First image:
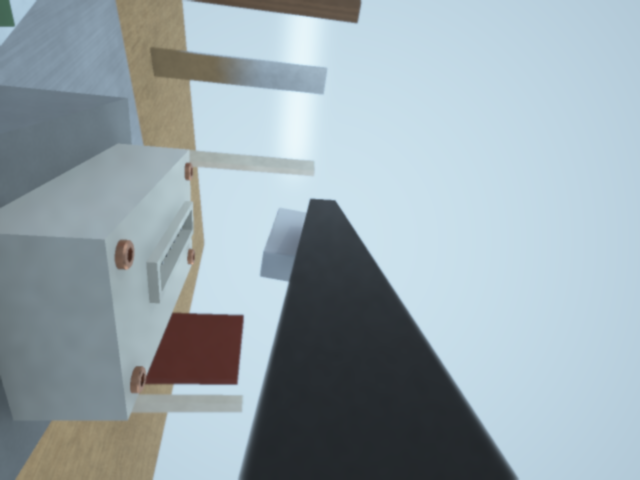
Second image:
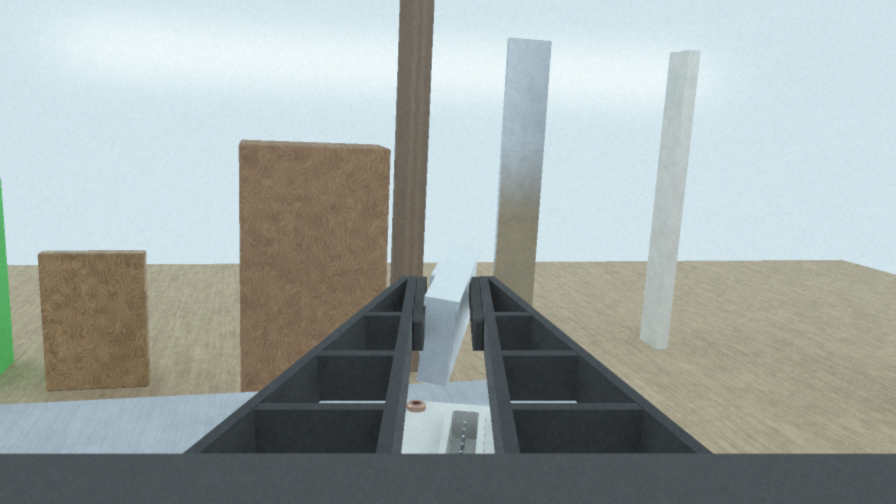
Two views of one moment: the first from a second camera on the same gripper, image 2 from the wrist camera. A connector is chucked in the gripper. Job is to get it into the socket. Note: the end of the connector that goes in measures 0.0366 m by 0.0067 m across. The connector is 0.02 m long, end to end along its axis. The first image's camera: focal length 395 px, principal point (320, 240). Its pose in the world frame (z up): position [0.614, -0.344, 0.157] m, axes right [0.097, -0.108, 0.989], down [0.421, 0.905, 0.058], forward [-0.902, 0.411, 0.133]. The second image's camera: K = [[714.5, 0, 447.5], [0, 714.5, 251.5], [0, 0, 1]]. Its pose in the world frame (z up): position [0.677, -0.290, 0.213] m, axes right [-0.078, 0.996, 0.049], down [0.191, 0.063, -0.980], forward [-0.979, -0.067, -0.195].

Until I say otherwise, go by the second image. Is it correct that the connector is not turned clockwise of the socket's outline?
No
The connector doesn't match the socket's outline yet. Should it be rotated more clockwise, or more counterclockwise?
It should be rotated more counterclockwise.
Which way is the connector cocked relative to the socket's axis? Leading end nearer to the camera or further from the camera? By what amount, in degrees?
6.6° further
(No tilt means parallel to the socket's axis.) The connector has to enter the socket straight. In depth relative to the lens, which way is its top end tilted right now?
Toward the lens
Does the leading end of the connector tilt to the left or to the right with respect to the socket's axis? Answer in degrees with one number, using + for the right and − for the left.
-4.6
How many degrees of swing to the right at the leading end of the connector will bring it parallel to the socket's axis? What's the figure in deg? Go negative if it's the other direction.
4.6
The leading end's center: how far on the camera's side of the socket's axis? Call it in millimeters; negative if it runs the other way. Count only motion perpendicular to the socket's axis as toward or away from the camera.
2.3
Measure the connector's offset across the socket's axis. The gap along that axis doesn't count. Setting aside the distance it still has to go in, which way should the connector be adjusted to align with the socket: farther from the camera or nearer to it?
Farther
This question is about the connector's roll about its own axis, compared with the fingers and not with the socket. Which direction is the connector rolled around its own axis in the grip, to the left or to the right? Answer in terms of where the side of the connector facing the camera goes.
Left
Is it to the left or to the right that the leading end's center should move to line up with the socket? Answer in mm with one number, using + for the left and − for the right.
-5.3
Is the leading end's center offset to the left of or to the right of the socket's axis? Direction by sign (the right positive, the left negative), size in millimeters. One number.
-5.3
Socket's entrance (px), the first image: (178, 244)
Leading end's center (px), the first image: (270, 236)
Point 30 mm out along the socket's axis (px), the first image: (289, 250)
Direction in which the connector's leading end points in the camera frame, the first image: [-0.98, -0.18, -0.07]
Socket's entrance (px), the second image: (461, 441)
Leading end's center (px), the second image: (444, 348)
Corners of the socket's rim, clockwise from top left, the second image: (453, 410), (479, 412), (473, 481), (441, 478)
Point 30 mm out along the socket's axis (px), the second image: (468, 324)
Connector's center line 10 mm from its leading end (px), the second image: (450, 309)
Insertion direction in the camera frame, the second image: [-0.05, 0.98, 0.19]
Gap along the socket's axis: 24.5 mm
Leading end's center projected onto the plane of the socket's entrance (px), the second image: (440, 445)
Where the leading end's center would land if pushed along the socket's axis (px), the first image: (175, 231)
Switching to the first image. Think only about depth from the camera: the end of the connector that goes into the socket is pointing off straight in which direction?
Away from the camera
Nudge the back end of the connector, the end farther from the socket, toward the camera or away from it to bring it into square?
Away from it
